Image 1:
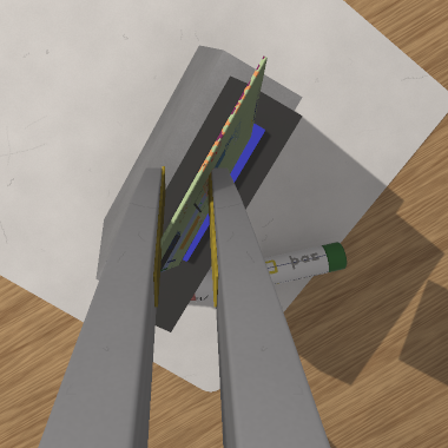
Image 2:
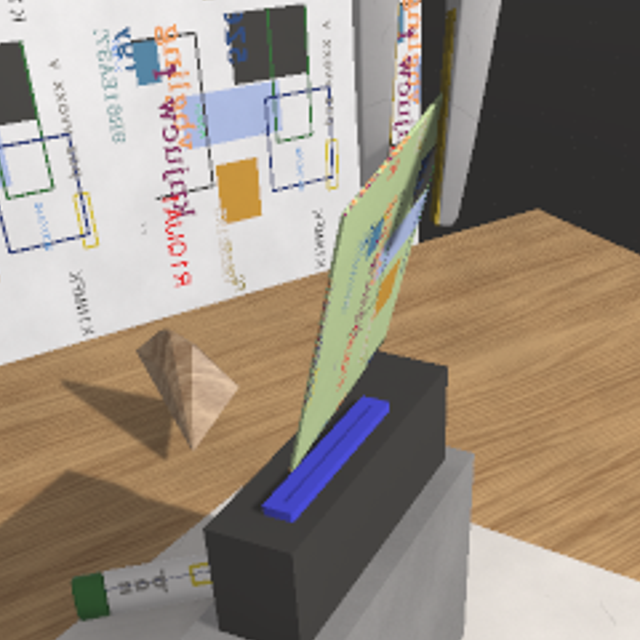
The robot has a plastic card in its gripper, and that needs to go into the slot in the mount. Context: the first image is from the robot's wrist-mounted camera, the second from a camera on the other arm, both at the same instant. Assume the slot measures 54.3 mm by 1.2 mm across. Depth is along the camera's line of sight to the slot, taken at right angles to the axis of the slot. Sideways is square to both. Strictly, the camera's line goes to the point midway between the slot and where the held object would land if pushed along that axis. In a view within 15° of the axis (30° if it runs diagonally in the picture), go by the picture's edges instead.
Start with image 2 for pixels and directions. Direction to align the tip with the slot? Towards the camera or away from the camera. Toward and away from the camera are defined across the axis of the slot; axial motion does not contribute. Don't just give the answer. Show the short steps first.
Image 2: tip at (339, 402), slot at (330, 450)
Image 1: tip at (214, 200), slot at (215, 192)
Let g be the gap along the axis, d the offset away from image 2's camera, and s the offset to the right in image 2
s ≈ 3.1 mm
In image 2 it looks 12.7 mm out along the axis: 0.84 g + 0.55 d = 12.7
In image 1 it looks 2.2 mm out along the axis: 0.32 g + 0.83 d - 0.47 s = 2.2
Solving: g = 16.4 mm, d = -1.9 mm
=> Away

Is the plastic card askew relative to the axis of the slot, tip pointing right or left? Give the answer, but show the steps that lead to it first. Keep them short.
Tip at (339, 402)
50 mm back along its center line: (372, 269)
If it were straight, that would be at (330, 220)
The difference has a component of 38.1 px right
At about 4.27 px/mm, that's 38.1 / 4.27 = 8.9 mm
Its back end leans asin(8.9 / 50) = 10° that way, so its tip points left
=> Left

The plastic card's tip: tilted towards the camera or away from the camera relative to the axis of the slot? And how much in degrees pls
22° away

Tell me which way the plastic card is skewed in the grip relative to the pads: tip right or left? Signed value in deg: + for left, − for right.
4

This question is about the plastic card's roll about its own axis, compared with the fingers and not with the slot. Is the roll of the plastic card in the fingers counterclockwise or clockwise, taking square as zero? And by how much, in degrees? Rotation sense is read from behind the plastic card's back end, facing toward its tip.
29° clockwise
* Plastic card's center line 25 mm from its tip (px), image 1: (212, 193)
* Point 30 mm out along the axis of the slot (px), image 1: (228, 217)
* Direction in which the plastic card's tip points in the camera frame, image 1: [0.07, 0.08, 0.99]
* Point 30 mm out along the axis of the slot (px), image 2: (325, 354)
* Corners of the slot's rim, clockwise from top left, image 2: (367, 406), (371, 407), (288, 500), (283, 499)
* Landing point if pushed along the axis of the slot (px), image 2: (341, 453)
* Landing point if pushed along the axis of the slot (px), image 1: (208, 187)

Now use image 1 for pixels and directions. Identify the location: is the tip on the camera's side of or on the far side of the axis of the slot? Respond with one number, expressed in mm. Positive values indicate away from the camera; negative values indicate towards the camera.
-3.2

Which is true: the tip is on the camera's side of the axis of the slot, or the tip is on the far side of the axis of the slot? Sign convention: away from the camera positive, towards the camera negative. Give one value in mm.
-3.2
